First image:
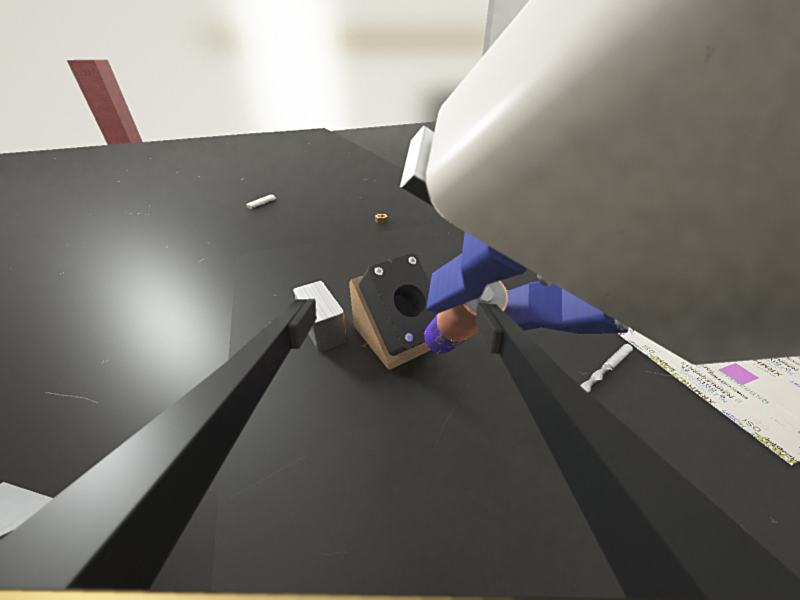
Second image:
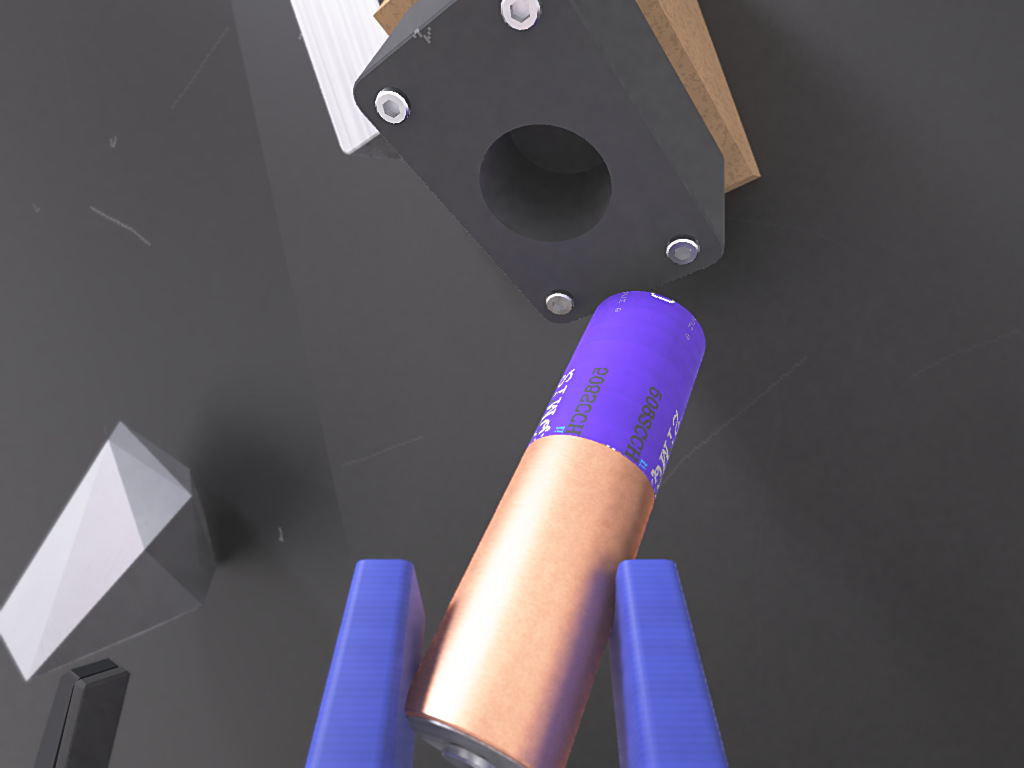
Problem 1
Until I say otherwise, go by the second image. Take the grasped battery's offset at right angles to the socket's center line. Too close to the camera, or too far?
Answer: Too far.
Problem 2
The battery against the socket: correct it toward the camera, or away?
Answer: toward the camera
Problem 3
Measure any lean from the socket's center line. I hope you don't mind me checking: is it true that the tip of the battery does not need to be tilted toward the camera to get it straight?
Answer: Yes
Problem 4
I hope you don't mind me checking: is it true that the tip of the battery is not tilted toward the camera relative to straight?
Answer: No
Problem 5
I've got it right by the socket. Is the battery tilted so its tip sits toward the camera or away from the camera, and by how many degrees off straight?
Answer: Tip toward the camera, 1.9°
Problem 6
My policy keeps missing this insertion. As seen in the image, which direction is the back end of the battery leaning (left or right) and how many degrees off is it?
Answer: Left, 11.7 degrees
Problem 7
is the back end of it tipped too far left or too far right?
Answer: left
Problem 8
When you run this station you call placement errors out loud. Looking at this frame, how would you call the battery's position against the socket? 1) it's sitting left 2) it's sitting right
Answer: 2
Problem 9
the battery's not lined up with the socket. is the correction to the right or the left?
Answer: to the left
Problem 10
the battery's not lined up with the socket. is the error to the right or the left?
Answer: to the right
